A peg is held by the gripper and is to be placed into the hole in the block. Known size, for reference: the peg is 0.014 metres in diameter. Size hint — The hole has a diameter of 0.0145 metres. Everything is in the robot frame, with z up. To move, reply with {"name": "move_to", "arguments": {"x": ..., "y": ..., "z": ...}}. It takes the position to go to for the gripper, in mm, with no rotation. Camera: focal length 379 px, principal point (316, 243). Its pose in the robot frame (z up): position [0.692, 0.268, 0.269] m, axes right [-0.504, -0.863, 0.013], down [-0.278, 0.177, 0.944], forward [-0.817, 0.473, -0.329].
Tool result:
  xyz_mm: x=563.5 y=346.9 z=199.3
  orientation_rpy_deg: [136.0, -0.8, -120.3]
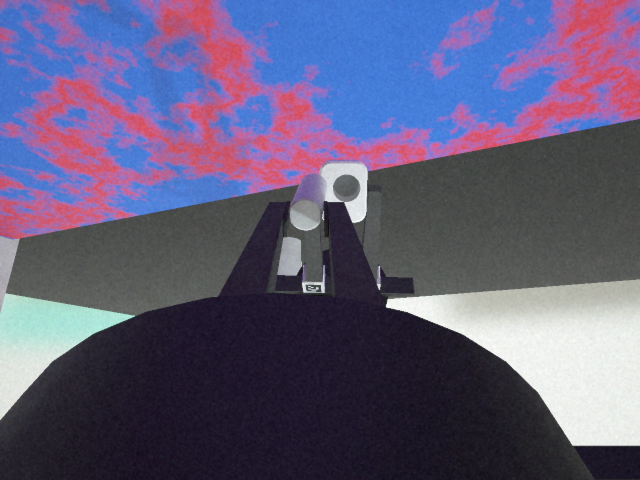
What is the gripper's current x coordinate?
563.5 mm
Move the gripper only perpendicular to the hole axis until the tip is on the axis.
{"name": "move_to", "arguments": {"x": 555.0, "y": 332.4, "z": 201.4}}
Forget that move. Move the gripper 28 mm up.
{"name": "move_to", "arguments": {"x": 563.5, "y": 346.9, "z": 227.3}}
